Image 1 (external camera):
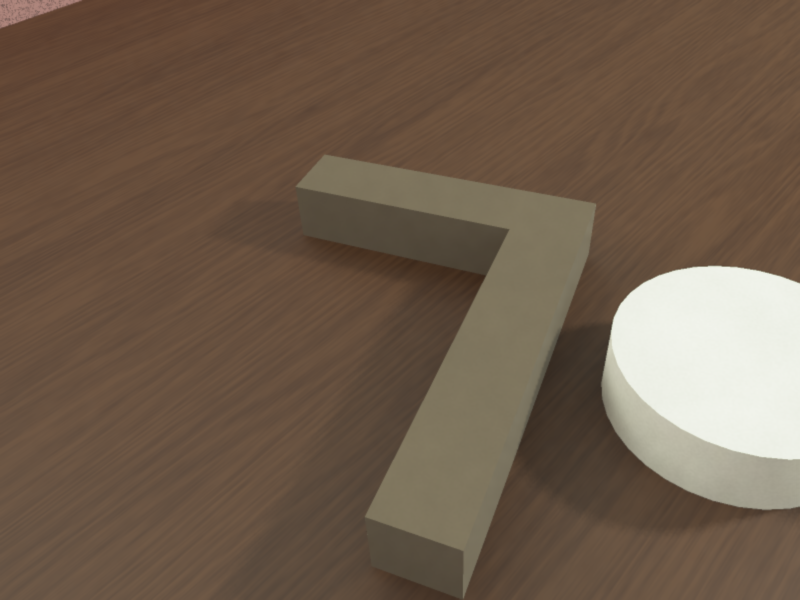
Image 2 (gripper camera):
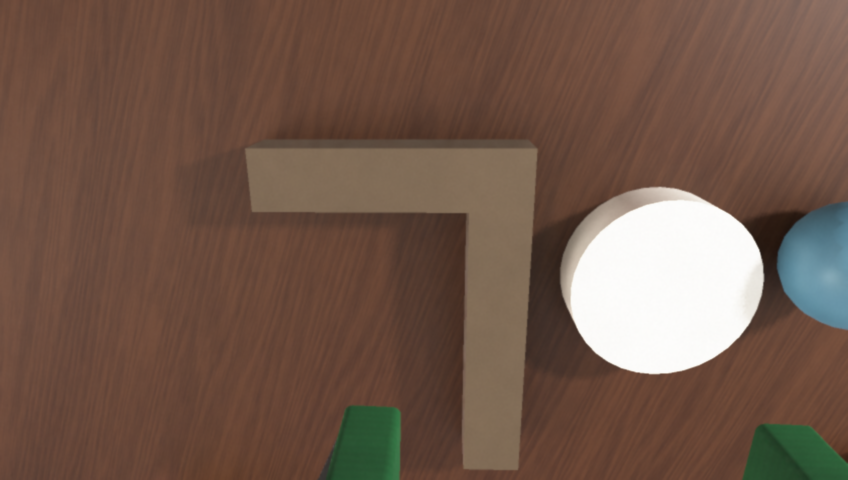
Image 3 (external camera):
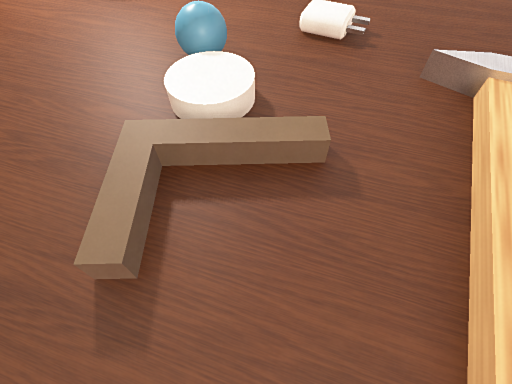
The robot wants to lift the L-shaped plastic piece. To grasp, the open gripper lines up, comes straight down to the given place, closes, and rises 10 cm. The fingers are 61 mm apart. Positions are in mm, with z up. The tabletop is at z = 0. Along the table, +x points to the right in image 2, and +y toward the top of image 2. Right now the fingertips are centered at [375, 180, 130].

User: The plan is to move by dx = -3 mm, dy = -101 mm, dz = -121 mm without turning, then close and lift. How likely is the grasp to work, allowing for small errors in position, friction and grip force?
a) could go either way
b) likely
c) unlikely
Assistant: b

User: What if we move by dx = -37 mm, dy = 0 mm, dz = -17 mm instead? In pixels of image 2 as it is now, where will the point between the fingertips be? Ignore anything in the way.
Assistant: [374, 406]

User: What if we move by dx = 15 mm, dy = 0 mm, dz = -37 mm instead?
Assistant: [597, 361]
